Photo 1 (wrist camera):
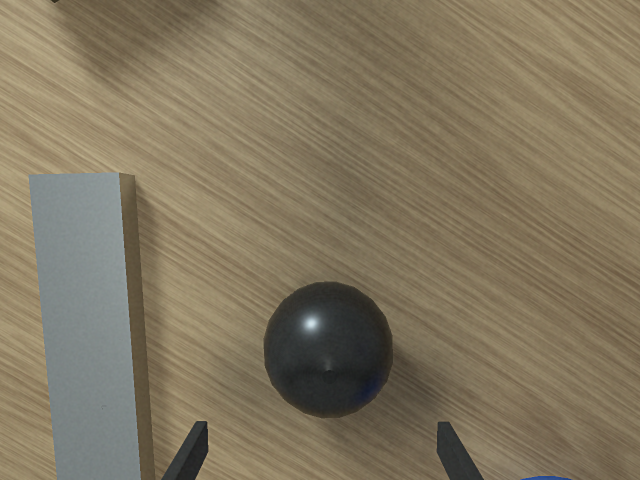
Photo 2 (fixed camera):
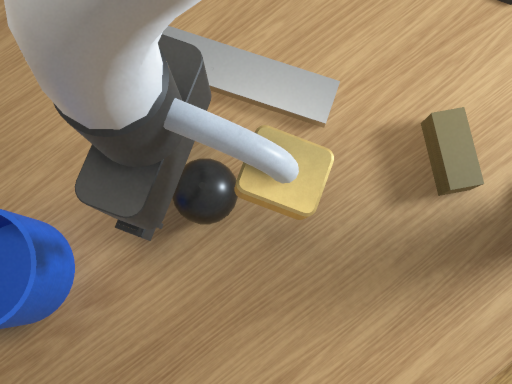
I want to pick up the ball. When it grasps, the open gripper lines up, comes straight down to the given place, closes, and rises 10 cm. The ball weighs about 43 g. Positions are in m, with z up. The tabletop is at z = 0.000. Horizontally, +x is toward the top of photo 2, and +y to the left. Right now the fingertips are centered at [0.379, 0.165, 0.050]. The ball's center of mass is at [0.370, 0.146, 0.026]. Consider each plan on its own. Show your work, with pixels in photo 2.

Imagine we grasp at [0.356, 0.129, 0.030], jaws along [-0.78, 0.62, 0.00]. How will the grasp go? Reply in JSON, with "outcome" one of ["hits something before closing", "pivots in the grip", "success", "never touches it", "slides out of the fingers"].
Open fingertips: [195, 247] and [258, 169]
Their height above the table: 0.030 m
Way in: clear.
The fingers overlap it by 0.015 m from their tips.
They meet a corner or a slope.
That's too steep for friction to hold.
Answer: {"outcome": "slides out of the fingers"}

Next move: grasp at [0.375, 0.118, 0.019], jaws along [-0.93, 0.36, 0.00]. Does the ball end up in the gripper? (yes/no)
Open fingertips: [223, 231] and [258, 141]
Their height above the table: 0.019 m
Way in: clear.
The fingers overlap it by 0.024 m from their tips.
They only catch its edge, so the first finger pushes it aside.
Answer: no
